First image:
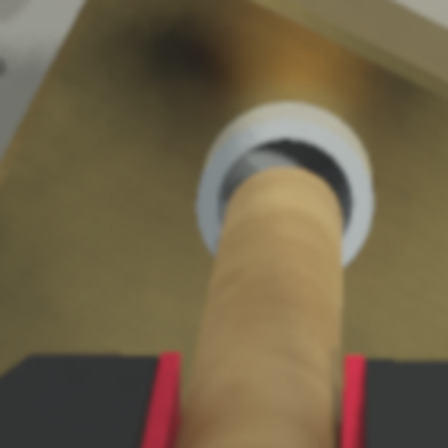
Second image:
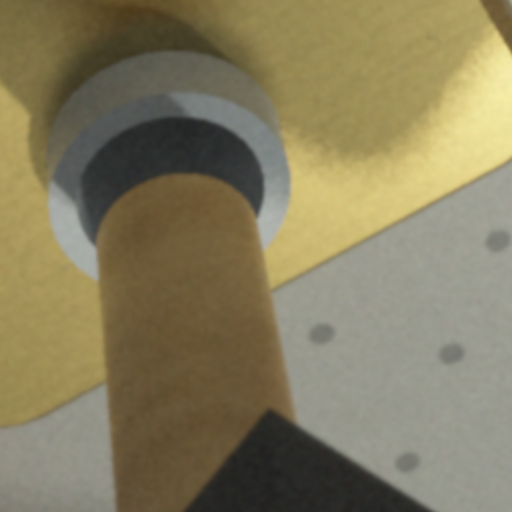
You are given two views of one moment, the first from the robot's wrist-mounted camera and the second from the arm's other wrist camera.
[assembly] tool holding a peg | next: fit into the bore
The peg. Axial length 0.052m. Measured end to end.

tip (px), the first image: (283, 225)
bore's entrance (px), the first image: (285, 204)
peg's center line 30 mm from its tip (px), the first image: (264, 391)
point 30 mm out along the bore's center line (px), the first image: (271, 357)
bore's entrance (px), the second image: (171, 196)
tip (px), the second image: (178, 242)
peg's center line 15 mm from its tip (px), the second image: (200, 403)
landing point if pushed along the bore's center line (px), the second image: (171, 196)
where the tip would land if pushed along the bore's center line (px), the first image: (284, 204)
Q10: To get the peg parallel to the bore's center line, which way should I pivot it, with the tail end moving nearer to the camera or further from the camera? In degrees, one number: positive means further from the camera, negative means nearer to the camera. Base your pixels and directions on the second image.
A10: 0
